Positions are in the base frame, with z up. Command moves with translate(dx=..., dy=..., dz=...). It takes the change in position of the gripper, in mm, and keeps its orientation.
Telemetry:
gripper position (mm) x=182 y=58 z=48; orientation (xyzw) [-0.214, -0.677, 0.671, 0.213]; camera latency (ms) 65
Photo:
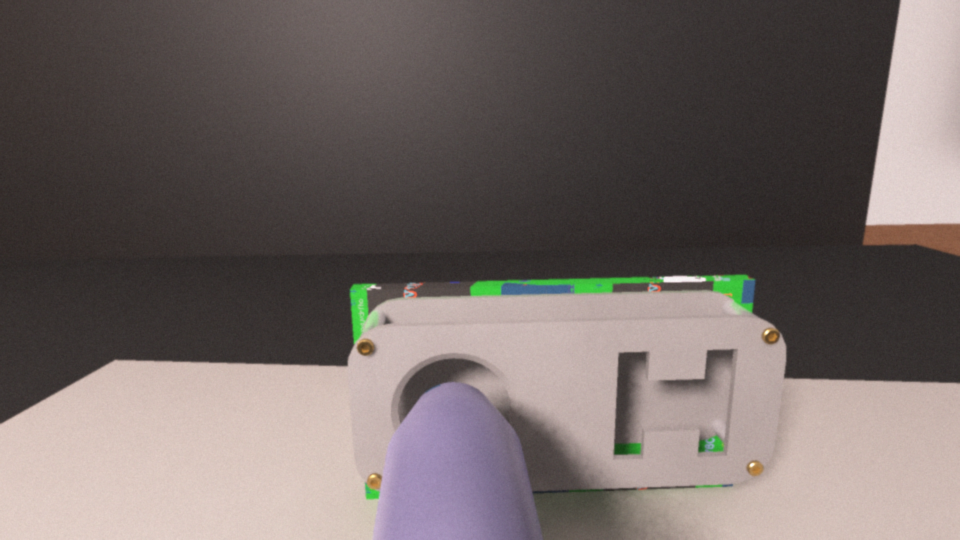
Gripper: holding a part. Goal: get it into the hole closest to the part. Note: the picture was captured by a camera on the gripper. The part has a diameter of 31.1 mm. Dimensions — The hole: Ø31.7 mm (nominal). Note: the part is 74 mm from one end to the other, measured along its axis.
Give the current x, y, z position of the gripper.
x=182 y=58 z=48
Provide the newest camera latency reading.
65 ms
